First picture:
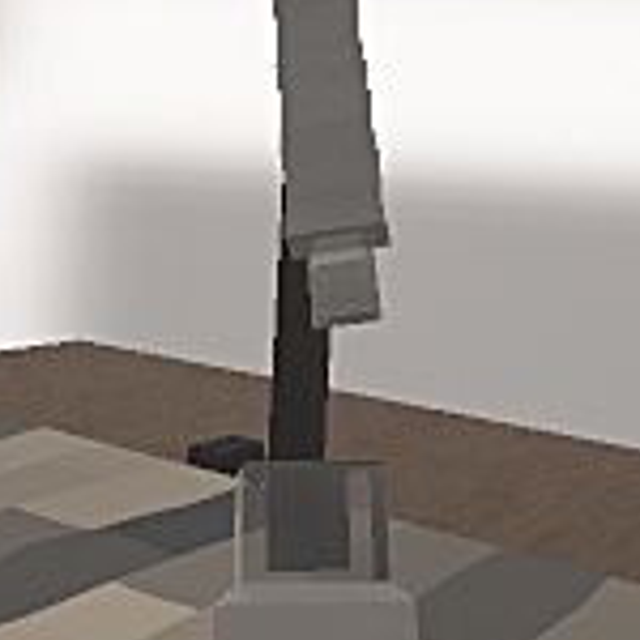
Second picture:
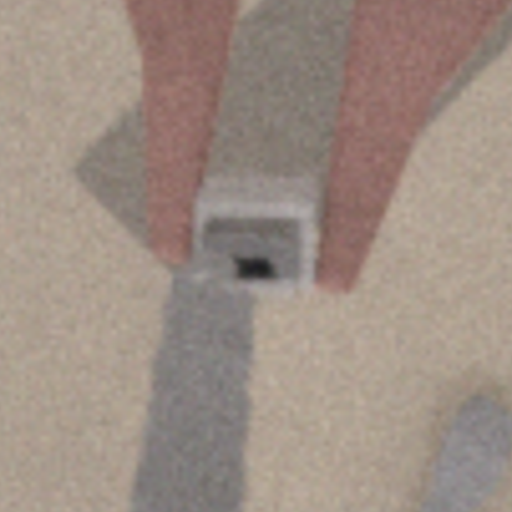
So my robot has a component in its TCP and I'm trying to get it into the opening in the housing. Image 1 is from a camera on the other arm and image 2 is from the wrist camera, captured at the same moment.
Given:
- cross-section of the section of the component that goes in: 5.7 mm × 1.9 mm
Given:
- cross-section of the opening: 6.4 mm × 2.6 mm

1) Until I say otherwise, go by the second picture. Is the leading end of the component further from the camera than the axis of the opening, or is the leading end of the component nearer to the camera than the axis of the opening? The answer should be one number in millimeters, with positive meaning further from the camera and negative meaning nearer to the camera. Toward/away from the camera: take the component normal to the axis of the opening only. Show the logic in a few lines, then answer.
The second picture: tip at [215, 262], opening at [248, 269]
The first picture: tip at [346, 320], opening at [308, 466]
Let g be the gap along the axis, d the offset away from the second picture's camera, and s the offset to the right in the second picture
s ≈ -3.6 mm
In the second picture it looks 0.1 mm out along the axis: 0.3 g + 0.95 d + 0.04 s = 0.1
In the first picture it looks 10.7 mm out along the axis: 0.99 g - 0.12 d - 0.02 s = 10.7
Solving: g = 10.4 mm, d = -3.0 mm
=> -3.0
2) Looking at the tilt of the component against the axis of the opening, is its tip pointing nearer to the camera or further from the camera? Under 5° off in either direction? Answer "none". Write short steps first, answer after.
If it were straight, the component would be seen about 17° from end-on
It's seen about 31° from end-on
Its back end leans 31 - 17 = 14° further from the camera, so its tip points nearer to the camera
=> Nearer
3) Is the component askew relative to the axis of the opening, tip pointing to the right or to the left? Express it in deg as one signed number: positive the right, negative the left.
-5
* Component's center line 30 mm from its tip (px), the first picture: [318, 35]
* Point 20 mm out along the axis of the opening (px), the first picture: [304, 216]
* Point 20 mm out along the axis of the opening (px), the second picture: [235, 332]
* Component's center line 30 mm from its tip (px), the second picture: [191, 454]
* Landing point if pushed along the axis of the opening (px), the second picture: [223, 234]
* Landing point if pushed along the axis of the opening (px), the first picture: [350, 459]
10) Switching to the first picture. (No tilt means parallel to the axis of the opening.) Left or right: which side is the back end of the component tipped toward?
Left
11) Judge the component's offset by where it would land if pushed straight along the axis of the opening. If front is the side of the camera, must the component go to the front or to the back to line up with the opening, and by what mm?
To the back, 3.4 mm.
